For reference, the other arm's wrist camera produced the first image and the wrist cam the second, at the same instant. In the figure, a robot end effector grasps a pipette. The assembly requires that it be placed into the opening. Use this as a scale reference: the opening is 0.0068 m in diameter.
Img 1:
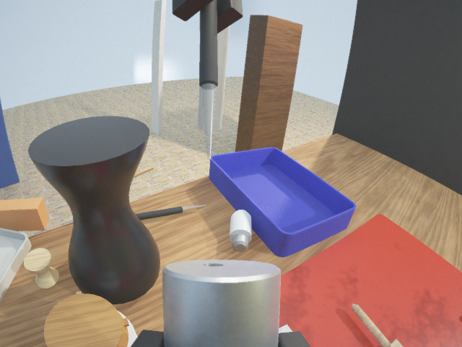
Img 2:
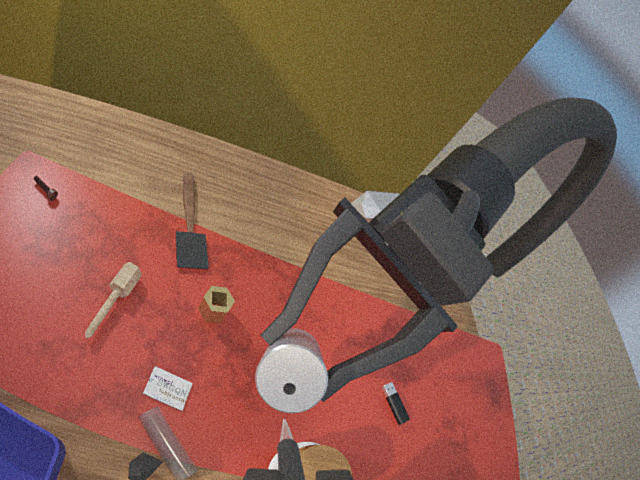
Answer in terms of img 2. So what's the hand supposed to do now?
Tilt the pipette's tail end 4° left, pivoting on its tip. Shift the pipette 0.6 mm right and 3.8 mm towards the camera. Then push it straight in.
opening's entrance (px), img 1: (213, 264)
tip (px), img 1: (209, 159)
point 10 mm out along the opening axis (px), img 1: (213, 235)
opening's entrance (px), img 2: (289, 388)
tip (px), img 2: (284, 420)
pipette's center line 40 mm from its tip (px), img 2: (289, 460)
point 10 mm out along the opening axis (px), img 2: (288, 394)
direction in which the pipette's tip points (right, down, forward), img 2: [-0.12, 0.14, 0.98]
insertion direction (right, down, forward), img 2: [-0.04, 0.12, 0.99]
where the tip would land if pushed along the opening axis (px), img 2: (287, 395)
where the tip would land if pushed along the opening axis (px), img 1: (207, 263)
